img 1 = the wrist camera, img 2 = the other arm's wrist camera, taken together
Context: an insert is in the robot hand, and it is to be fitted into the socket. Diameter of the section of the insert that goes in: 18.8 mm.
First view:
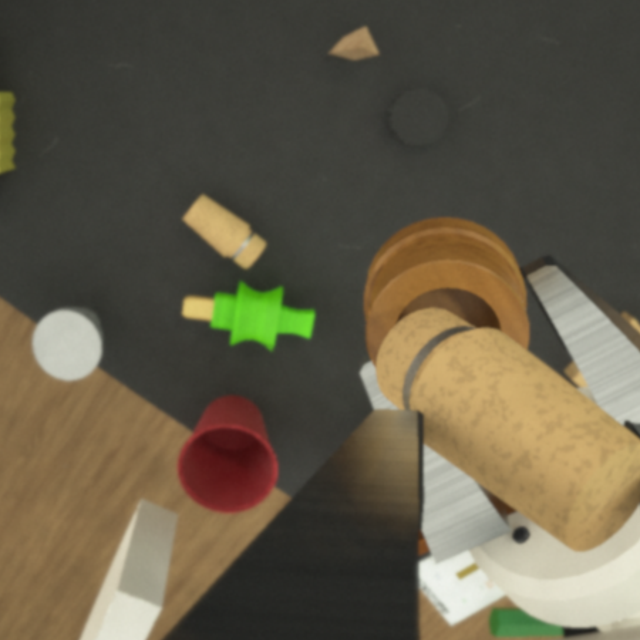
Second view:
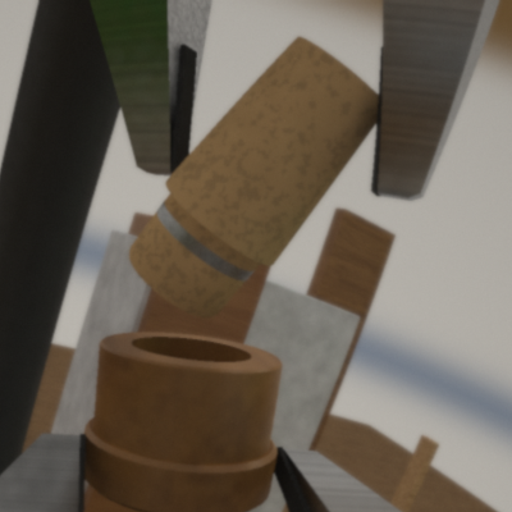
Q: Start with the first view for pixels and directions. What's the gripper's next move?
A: Swing the insert's back end 34° to the left and 4° nearer to the camera, pivoting on its tip. Shift the insert 5.3 mm to the right and 1.8 mm further from the camera. Then push it straight in.
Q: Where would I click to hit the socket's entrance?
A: [447, 337]
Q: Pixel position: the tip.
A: [419, 355]
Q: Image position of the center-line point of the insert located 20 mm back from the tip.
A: [491, 409]
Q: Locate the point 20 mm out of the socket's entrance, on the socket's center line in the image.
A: [451, 390]
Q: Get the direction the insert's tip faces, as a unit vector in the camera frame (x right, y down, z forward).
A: [-0.56, -0.51, 0.66]
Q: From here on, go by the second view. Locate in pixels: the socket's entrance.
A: [191, 348]
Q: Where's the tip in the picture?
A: [172, 282]
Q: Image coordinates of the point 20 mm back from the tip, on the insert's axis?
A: [243, 192]
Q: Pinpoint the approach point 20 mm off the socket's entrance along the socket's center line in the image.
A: [203, 230]
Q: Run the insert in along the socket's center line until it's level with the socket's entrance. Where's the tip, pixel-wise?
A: [166, 342]
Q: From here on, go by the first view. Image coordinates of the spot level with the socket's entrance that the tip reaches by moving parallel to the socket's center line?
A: [419, 330]
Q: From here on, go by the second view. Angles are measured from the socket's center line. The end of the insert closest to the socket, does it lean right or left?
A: It leans left.
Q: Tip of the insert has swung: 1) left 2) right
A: 1
